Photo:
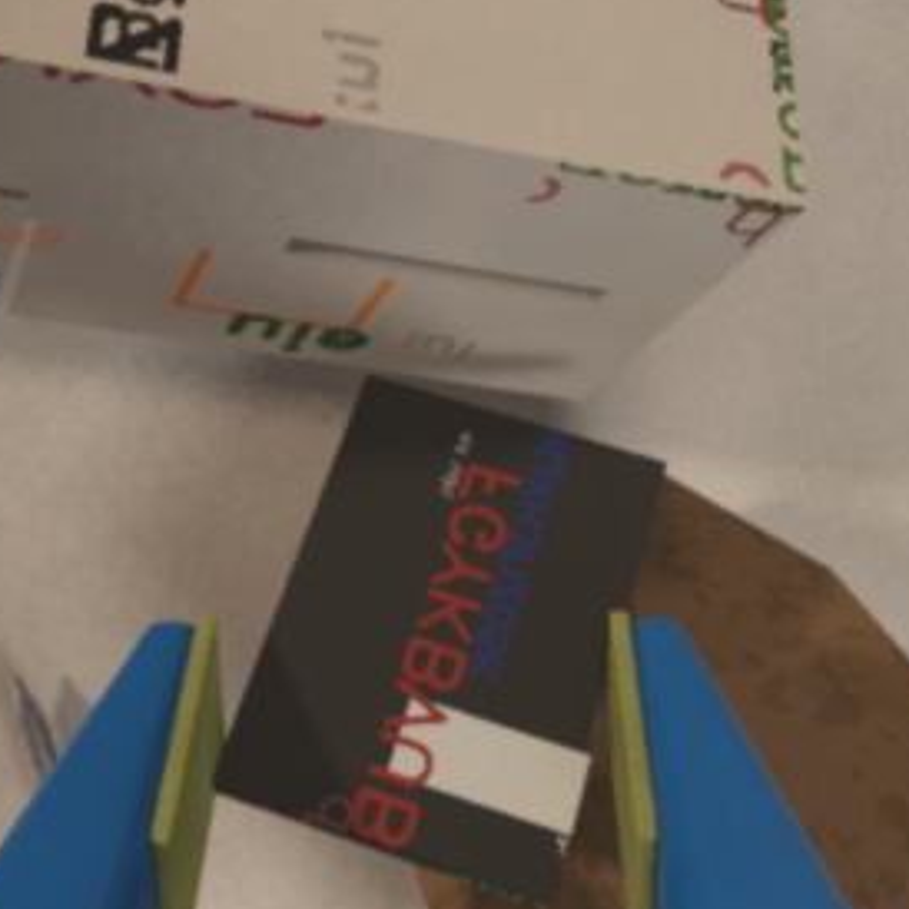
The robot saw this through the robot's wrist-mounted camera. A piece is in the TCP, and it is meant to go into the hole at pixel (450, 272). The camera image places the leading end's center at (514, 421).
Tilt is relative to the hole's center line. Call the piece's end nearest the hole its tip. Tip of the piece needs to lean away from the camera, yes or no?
No
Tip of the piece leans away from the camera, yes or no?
Yes
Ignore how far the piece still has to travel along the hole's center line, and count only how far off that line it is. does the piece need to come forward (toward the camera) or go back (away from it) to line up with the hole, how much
forward, 14.3 mm
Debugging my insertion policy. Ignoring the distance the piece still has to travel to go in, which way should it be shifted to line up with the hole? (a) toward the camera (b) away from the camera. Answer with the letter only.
a
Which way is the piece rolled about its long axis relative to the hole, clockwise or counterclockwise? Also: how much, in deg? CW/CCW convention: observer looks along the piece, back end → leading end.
counterclockwise, 20.8 deg
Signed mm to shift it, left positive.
4.8 mm
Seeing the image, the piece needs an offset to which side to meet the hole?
The left
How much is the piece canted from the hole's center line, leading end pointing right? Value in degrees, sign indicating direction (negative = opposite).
16.9
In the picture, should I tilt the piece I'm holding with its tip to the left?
Yes
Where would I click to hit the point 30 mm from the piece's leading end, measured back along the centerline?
(386, 817)
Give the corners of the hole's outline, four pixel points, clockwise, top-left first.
(292, 237), (612, 291), (599, 304), (283, 251)
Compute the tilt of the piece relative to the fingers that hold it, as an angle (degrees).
36.5 deg
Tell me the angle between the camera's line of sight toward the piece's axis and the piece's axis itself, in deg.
65.9 deg
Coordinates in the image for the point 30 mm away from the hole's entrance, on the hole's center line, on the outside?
(443, 710)
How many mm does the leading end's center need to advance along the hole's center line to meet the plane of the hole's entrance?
5.9 mm
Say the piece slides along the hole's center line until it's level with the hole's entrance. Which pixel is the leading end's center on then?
(514, 350)
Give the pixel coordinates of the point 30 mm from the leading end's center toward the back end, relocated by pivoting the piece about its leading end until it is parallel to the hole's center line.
(516, 848)
